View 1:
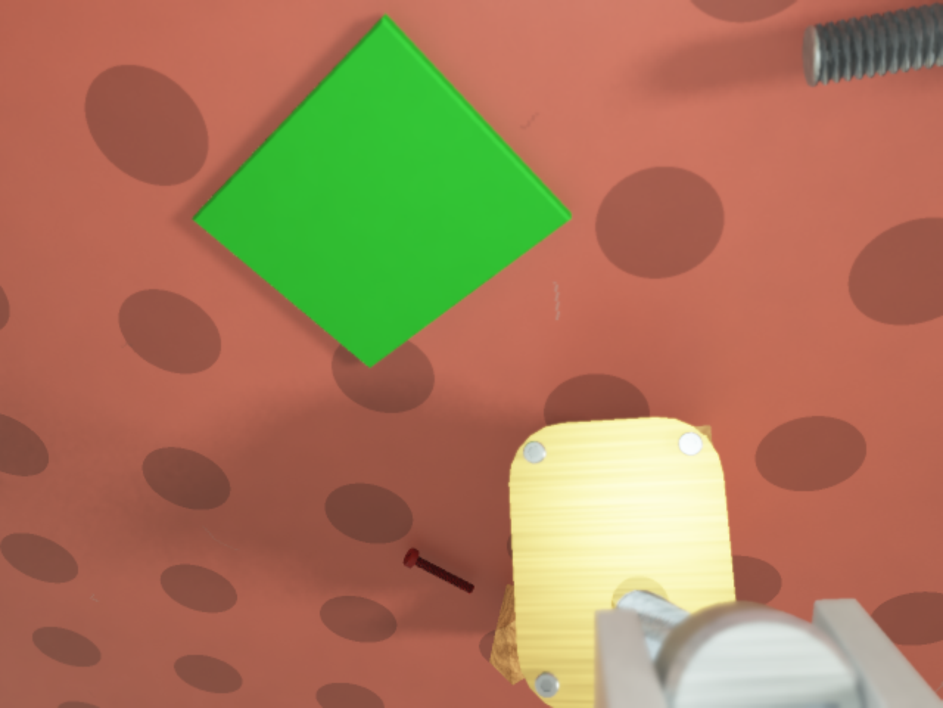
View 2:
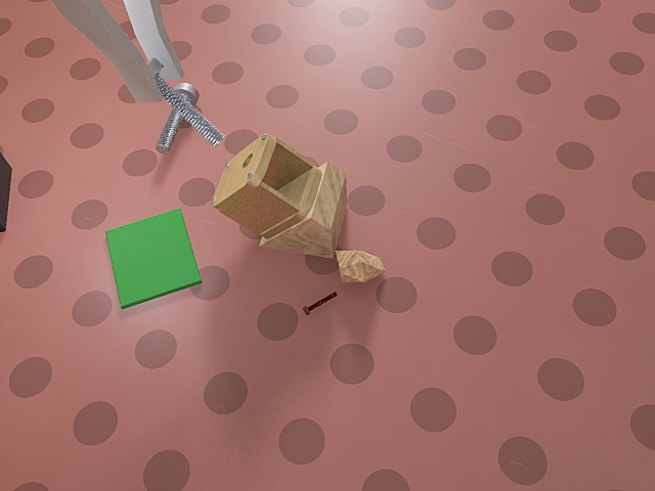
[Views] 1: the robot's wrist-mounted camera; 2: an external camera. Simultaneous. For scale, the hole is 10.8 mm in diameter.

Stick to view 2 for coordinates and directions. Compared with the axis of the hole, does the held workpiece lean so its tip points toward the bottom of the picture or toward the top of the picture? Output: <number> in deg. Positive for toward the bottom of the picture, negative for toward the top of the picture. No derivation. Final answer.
10
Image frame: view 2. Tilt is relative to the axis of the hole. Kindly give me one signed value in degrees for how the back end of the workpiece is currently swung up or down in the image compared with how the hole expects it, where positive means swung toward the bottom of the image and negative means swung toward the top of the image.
-10°
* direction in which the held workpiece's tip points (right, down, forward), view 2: [0.69, 0.65, 0.34]
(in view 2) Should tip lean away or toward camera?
away
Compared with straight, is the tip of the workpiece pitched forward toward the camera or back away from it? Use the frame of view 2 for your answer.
The tip is pitched forward toward the camera.
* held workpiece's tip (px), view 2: (219, 141)
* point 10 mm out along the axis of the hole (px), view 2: (234, 152)
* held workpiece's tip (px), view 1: (642, 620)
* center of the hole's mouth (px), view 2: (247, 160)
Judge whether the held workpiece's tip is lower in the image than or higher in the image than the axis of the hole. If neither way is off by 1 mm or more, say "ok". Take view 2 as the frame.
ok
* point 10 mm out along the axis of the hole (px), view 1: (639, 612)
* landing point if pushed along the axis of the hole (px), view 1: (644, 605)
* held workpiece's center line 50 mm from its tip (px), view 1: (738, 695)
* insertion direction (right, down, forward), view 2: [0.76, 0.48, 0.44]
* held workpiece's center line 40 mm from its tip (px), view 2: (168, 93)
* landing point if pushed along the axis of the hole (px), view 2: (247, 160)
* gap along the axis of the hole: 20.4 mm
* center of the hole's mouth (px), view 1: (640, 605)
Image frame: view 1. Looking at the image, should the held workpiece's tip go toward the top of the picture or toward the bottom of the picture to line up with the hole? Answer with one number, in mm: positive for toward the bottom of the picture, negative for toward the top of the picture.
0.1
